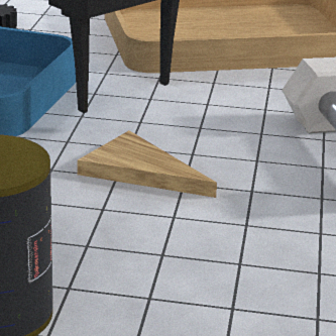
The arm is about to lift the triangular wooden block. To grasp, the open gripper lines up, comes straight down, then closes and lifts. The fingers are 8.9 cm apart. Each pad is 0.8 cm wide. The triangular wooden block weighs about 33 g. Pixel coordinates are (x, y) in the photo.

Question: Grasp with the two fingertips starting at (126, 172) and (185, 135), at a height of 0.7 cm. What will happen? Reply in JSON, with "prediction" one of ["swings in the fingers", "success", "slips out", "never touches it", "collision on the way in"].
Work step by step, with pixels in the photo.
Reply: Way in: a finger hits the triangular wooden block at (123, 164).
Answer: {"prediction": "collision on the way in"}
